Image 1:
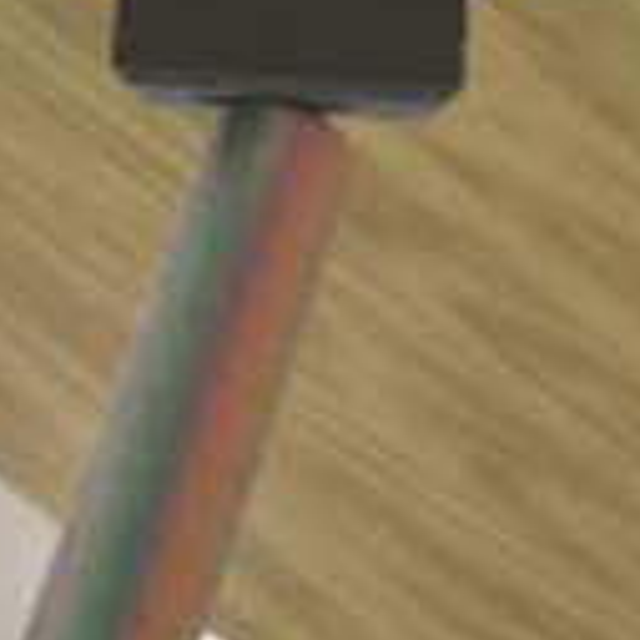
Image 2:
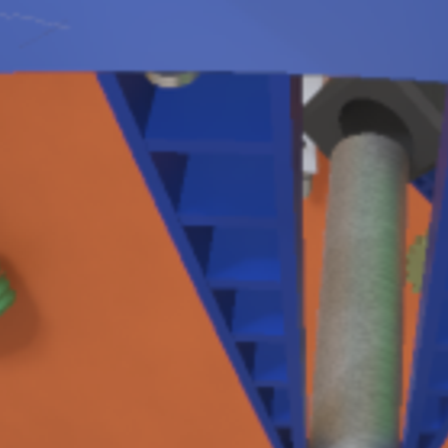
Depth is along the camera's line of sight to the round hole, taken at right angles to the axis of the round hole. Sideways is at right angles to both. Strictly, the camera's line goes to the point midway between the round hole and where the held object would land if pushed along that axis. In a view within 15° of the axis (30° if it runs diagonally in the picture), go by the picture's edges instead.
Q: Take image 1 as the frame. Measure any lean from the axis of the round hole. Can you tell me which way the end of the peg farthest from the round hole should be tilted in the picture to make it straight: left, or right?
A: Right
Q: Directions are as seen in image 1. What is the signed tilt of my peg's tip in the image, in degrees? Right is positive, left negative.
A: 14.0°
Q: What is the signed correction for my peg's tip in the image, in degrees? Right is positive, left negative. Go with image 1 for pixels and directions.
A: -14.0°
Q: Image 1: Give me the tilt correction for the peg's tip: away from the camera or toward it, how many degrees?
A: Toward the camera, 25.8°
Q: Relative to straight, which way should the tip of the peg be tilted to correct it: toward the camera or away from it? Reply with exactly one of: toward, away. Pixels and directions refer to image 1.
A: toward
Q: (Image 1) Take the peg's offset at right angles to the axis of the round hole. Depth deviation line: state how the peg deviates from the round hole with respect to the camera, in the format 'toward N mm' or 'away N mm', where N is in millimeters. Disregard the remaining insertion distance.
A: toward 2.2 mm
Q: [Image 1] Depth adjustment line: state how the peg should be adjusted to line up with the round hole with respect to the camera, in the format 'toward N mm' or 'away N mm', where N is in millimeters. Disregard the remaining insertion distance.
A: away 2.2 mm
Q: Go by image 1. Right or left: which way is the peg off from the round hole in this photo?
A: It's off to the right.
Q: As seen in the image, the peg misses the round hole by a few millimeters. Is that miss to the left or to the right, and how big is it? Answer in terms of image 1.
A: To the right, 2.0 mm
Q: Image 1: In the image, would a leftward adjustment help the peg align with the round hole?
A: Yes
